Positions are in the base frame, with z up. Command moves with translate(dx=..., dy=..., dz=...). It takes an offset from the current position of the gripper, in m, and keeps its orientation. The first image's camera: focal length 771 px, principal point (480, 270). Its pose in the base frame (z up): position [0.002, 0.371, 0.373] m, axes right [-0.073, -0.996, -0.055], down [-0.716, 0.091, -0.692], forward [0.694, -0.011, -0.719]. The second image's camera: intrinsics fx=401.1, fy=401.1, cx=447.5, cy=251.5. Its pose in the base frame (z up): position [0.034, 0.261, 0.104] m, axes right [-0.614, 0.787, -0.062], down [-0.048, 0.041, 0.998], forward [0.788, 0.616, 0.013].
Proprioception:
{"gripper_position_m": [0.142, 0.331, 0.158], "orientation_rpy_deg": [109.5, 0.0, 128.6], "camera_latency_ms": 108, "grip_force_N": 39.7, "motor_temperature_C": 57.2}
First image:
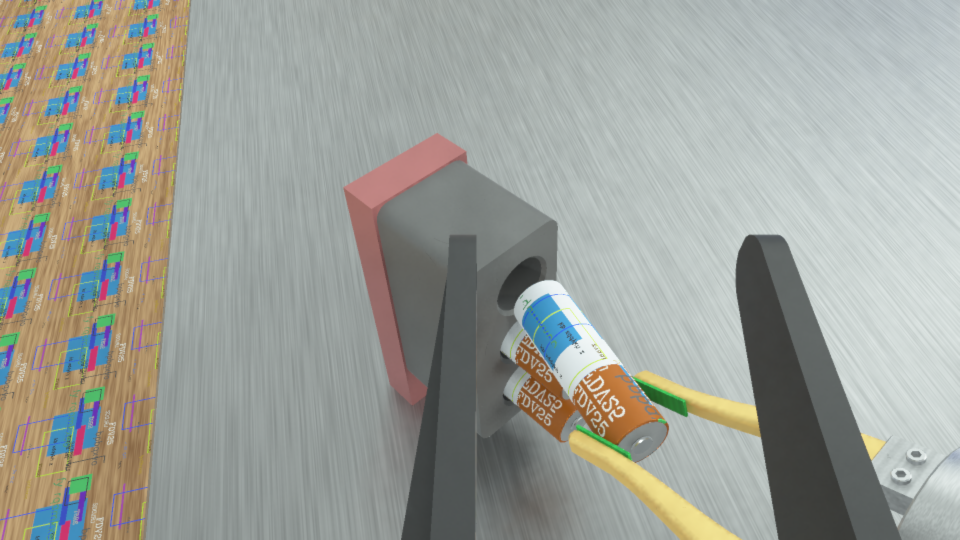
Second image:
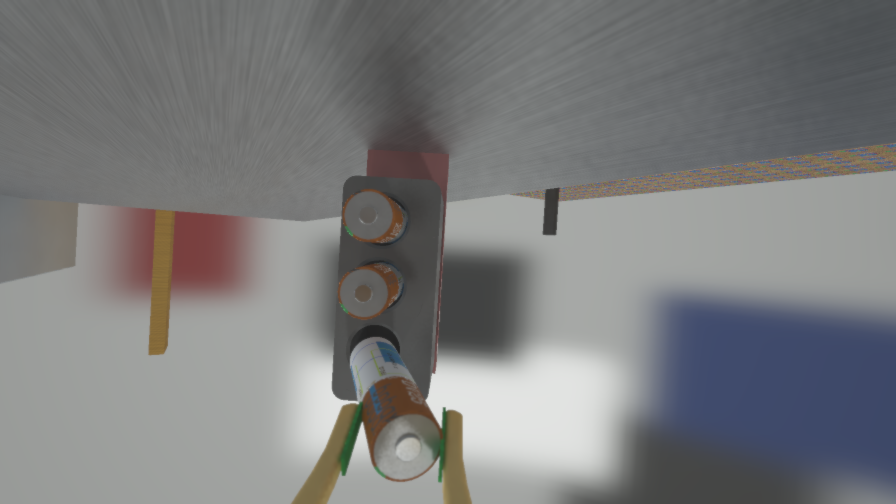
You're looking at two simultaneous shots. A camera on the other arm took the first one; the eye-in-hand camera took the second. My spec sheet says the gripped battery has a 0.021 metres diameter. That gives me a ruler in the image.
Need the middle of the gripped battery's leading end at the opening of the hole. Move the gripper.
translate(dx=0.010, dy=0.005, dz=-0.001)
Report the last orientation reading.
[109.5, 0.0, 128.6]
